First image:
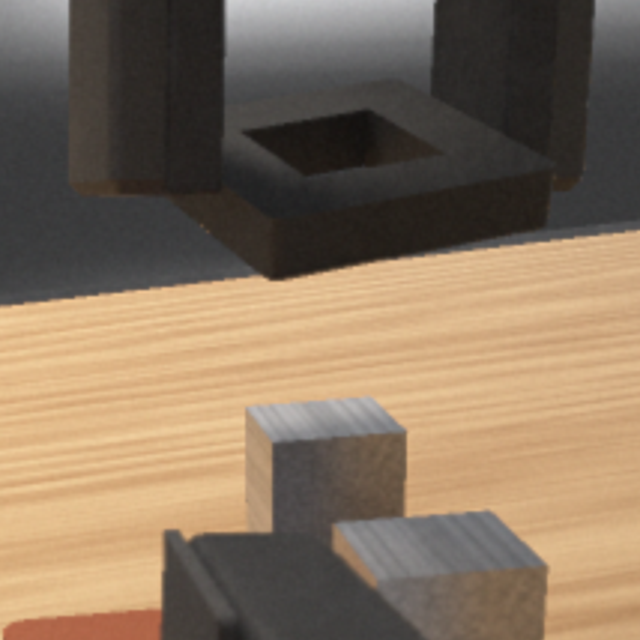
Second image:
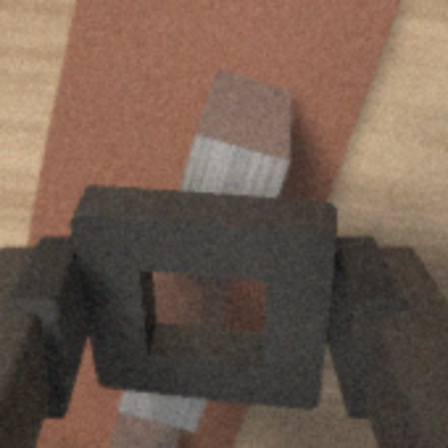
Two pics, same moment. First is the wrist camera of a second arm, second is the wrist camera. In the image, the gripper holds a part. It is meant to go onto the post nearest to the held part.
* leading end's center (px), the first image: (336, 201)
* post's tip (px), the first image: (323, 418)
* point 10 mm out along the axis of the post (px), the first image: (324, 350)
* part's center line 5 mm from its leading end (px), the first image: (338, 165)
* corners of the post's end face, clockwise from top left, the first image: (245, 406), (370, 396), (407, 431), (272, 442)
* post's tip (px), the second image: (229, 190)
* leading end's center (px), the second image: (210, 287)
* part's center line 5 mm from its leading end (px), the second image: (206, 307)
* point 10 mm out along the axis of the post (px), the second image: (225, 212)
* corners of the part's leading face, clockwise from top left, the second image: (82, 183), (338, 201), (321, 376), (108, 355)
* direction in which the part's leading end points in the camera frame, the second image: [0.15, -0.67, 0.73]
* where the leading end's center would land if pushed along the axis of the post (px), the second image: (225, 207)
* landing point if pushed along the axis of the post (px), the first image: (333, 425)
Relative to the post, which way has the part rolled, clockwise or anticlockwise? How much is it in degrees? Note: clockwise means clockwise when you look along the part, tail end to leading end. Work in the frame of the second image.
anticlockwise, 15°
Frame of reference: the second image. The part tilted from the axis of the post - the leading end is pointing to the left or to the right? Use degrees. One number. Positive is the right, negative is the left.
1
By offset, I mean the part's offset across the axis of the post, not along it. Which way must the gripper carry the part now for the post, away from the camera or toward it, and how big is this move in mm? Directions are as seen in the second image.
Toward the camera, 4.0 mm.
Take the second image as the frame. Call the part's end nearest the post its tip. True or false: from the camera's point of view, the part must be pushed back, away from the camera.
False
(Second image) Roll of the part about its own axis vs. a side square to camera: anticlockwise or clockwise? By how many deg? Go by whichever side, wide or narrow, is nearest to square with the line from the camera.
anticlockwise, 10°
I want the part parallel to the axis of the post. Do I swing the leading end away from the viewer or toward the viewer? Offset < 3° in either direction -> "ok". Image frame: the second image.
away
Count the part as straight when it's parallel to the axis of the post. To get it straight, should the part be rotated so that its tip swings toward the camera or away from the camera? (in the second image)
Away from the camera
